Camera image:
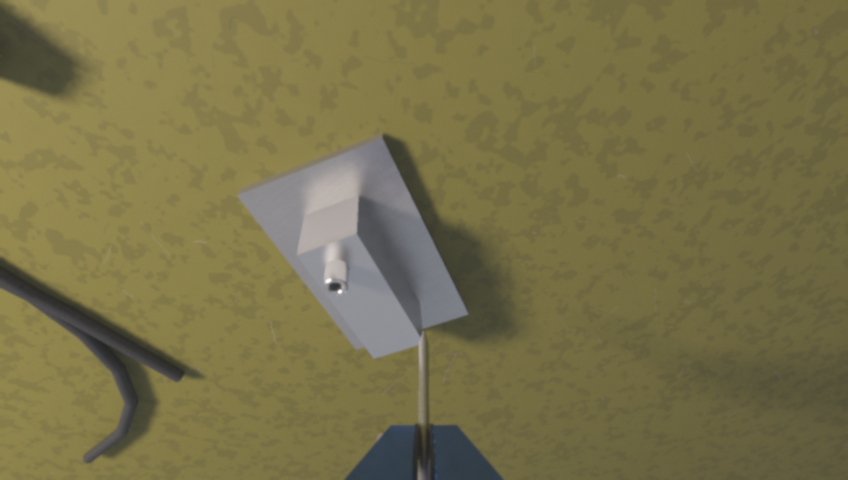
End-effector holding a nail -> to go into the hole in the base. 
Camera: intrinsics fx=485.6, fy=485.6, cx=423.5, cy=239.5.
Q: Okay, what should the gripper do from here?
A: Swing the nail's back end 4 degrees right and 9 degrees to the near side, pivoting on its tip. Move the nail 28.9 mm left and 17.8 mm to the near side. Then guide it straight in.
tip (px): (423, 330)
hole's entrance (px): (335, 288)
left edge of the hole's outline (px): (329, 288)
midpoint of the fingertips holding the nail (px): (424, 435)
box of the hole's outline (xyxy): [329, 283, 342, 292]
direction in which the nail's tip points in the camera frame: [0.00, -0.74, 0.68]
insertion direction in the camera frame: [-0.08, -0.62, 0.78]
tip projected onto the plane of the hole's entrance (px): (423, 323)
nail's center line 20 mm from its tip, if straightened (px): (428, 380)
